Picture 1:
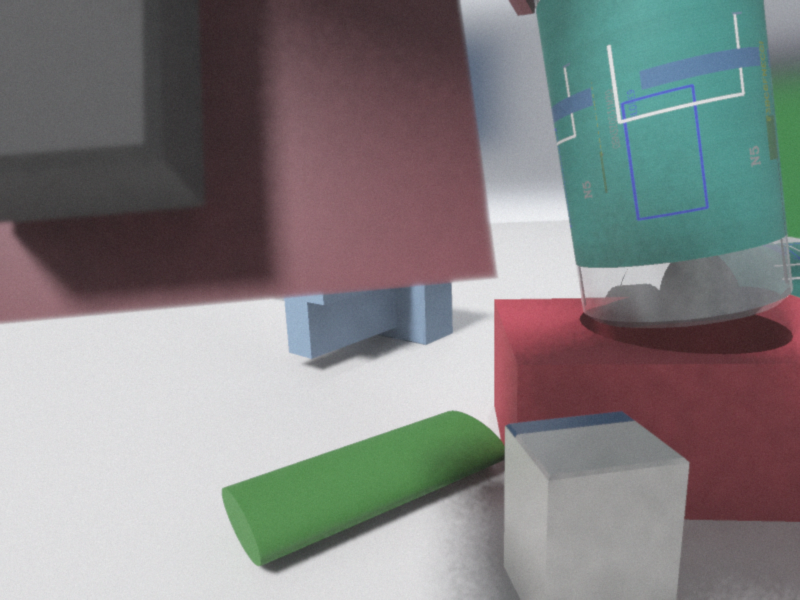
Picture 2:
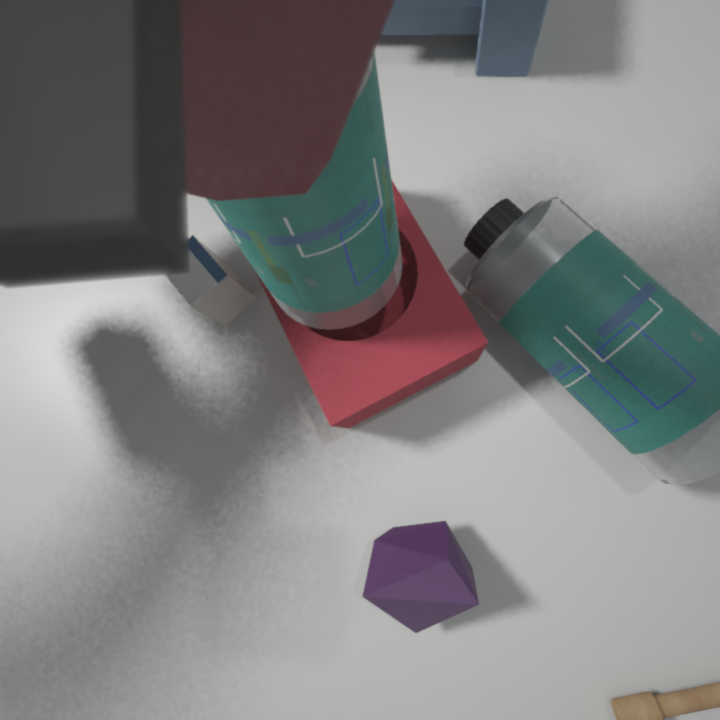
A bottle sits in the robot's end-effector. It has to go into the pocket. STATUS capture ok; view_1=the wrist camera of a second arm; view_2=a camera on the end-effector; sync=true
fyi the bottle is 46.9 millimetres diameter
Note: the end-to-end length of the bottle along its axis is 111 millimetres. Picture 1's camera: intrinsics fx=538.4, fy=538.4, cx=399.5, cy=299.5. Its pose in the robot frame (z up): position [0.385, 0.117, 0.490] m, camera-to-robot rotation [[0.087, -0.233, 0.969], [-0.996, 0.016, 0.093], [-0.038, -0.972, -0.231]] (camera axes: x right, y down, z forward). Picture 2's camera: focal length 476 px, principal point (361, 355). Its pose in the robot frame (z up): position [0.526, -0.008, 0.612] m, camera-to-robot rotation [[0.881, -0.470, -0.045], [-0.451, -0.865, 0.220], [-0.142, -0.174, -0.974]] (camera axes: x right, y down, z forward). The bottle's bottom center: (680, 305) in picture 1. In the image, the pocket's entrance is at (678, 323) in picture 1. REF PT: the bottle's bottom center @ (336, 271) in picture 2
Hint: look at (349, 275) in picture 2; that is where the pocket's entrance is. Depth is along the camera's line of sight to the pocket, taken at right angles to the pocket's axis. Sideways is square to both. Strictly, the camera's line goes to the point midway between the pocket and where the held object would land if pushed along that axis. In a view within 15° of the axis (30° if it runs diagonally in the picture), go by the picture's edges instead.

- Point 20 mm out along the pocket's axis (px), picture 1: (684, 247)
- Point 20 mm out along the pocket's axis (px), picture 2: (339, 254)
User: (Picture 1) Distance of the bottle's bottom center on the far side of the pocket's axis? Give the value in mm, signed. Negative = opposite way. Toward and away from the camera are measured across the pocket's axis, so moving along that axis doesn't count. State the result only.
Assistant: -4
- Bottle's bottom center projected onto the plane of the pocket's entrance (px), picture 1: (678, 327)
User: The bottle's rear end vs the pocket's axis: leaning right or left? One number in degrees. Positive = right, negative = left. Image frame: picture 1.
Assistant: -11
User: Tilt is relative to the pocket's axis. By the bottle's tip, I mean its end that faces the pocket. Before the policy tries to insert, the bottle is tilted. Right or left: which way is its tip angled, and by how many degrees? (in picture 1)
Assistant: Right, 11 degrees
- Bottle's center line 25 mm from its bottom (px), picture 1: (667, 207)
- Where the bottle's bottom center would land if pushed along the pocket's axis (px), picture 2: (339, 276)
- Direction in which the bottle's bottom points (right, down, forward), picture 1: [0.20, 0.97, 0.14]
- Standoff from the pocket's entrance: 6 mm
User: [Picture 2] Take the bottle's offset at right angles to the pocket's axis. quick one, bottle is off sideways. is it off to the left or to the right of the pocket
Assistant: to the left
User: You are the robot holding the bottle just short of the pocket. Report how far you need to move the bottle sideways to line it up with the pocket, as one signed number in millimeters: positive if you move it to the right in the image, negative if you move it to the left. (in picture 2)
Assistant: +4 mm
